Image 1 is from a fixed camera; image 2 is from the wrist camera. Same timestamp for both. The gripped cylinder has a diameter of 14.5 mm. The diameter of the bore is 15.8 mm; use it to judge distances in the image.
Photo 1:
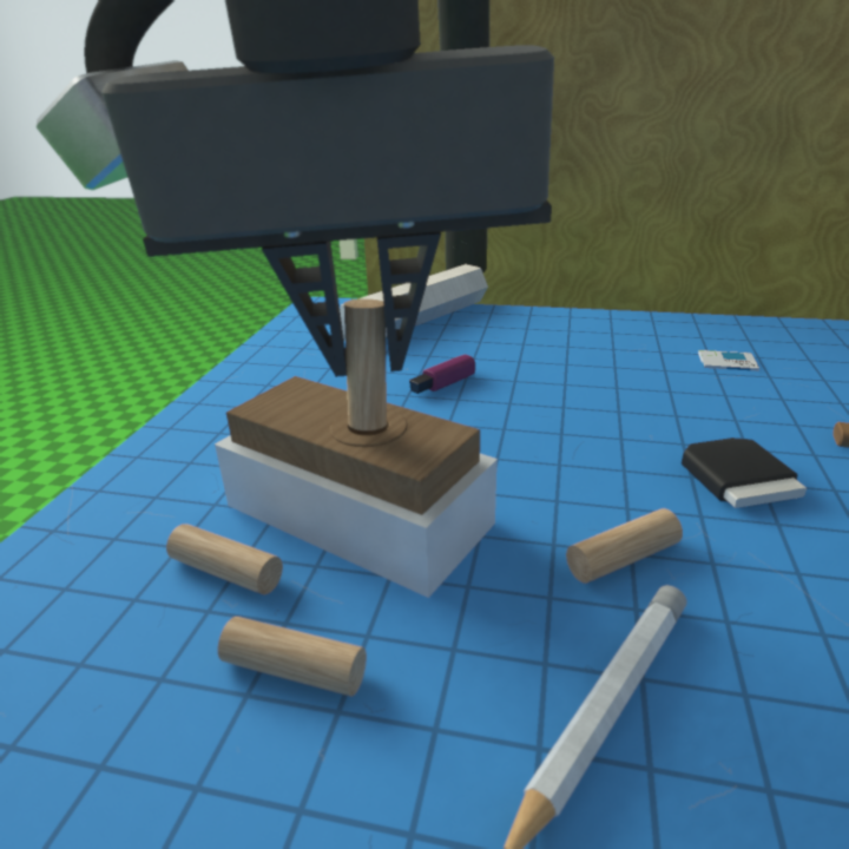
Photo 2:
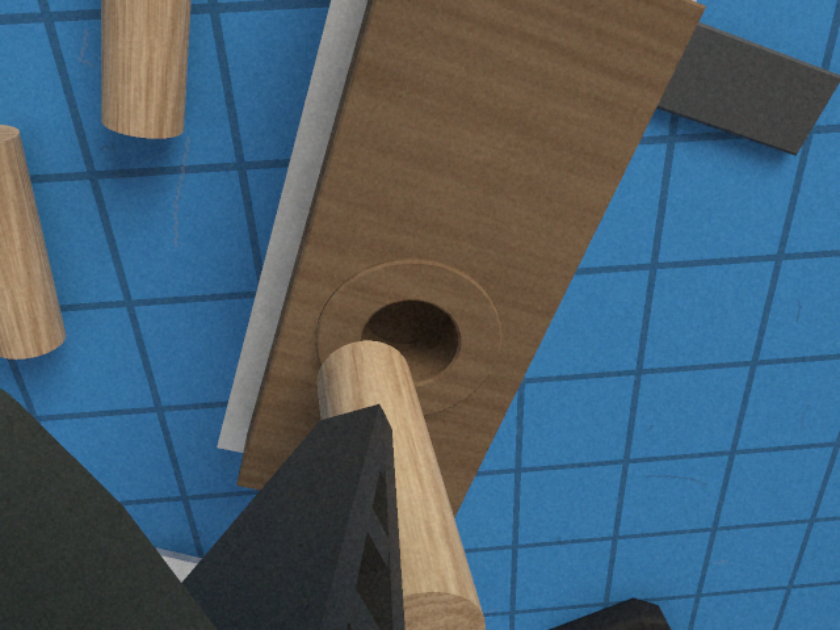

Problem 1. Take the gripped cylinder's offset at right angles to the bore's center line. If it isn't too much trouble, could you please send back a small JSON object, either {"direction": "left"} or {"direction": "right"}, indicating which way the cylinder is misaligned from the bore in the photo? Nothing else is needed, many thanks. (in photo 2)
{"direction": "left"}
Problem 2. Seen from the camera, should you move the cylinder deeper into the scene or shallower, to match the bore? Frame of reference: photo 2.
Shallower
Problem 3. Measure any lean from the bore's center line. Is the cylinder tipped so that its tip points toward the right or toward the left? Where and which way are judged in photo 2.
Its tip points toward the left.
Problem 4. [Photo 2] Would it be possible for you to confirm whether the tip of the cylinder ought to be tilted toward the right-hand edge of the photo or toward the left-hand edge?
It ought to be tilted toward the right-hand edge.
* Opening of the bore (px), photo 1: x=368, y=425
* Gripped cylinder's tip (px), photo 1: x=367, y=422
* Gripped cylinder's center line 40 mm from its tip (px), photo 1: x=365, y=318
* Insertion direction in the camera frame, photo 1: [0.03, 0.87, 0.49]
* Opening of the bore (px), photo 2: x=409, y=345
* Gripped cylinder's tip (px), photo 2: x=363, y=379
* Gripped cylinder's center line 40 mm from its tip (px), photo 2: x=407, y=596
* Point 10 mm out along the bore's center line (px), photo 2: x=413, y=381
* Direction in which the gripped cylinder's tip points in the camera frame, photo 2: [-0.19, -0.51, 0.84]
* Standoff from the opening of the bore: 5.4 mm
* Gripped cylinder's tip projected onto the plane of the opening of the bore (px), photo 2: x=363, y=360
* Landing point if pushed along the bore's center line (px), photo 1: x=368, y=435
